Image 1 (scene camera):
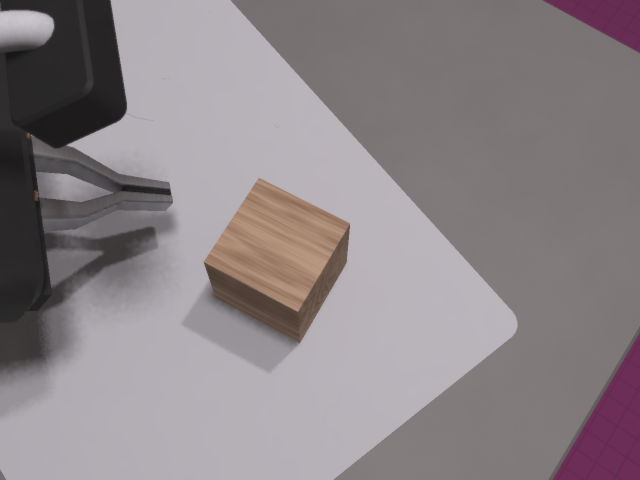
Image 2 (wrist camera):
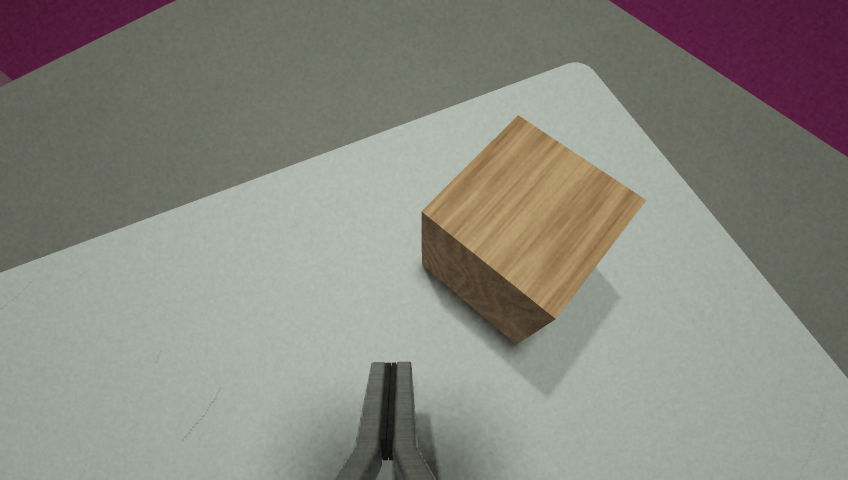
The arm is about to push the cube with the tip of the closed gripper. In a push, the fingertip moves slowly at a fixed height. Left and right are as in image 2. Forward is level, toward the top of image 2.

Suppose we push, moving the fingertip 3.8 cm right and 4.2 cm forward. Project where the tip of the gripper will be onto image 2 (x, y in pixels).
(497, 255)

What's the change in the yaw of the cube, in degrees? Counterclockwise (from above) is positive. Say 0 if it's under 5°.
0

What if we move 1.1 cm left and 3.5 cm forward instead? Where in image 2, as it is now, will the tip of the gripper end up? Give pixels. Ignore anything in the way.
(365, 271)

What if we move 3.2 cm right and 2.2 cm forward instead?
(483, 307)

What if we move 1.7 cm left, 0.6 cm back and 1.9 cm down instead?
(348, 393)

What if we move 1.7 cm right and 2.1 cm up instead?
(447, 367)

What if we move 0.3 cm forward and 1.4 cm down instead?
(394, 367)

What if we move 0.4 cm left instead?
(379, 372)
